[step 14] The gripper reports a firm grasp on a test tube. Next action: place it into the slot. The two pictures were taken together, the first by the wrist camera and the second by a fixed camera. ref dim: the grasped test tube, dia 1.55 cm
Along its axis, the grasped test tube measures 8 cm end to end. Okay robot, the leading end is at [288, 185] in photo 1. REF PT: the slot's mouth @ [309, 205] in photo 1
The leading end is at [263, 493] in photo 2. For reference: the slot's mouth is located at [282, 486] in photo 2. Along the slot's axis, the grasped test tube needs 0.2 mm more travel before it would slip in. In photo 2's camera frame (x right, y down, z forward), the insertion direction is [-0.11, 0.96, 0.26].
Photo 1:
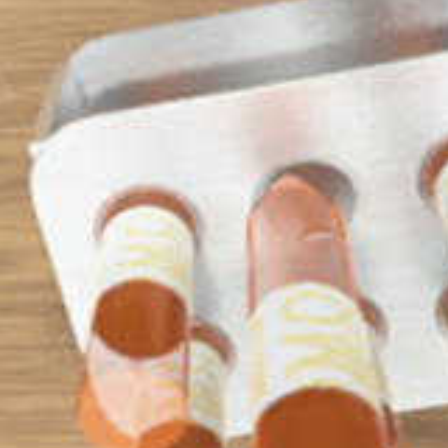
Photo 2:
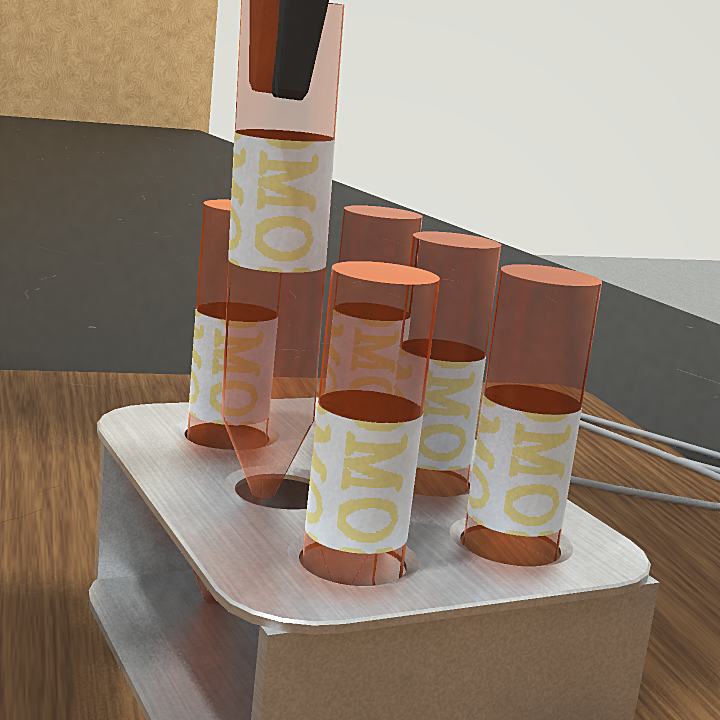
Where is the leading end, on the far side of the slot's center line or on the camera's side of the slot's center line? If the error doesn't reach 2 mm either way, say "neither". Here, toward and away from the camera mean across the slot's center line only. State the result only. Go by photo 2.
Camera's side
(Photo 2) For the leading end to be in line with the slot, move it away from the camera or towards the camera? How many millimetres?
Away, 4.6 mm
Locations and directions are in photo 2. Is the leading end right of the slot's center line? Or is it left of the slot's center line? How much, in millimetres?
Left, 3.2 mm
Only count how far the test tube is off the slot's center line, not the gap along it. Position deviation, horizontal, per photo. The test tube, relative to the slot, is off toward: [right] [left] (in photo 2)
Left
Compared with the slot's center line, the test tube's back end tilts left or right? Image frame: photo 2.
Left
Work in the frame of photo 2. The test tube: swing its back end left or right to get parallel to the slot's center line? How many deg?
Right, 1.6°
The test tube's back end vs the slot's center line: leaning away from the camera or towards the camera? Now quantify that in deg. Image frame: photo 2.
Towards, 1.2°
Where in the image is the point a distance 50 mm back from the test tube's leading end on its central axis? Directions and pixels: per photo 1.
[312, 381]
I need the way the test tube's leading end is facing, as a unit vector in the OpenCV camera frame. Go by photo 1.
[0.03, -0.39, 0.92]
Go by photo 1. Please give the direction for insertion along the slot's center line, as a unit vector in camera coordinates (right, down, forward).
[0.01, -0.42, 0.91]
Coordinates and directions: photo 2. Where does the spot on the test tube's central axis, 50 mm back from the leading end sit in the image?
[281, 199]
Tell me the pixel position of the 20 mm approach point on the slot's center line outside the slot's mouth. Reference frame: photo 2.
[293, 375]
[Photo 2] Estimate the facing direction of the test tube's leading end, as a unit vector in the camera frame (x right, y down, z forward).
[-0.08, 0.96, 0.28]
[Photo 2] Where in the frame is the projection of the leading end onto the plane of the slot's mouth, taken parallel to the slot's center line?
[263, 494]
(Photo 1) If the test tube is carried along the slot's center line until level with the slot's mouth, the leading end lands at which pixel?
[288, 184]
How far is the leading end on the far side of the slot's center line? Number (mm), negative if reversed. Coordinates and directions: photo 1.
-4.7
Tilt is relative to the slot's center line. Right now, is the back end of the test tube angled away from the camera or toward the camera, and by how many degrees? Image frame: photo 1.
Toward the camera, 1.9 degrees
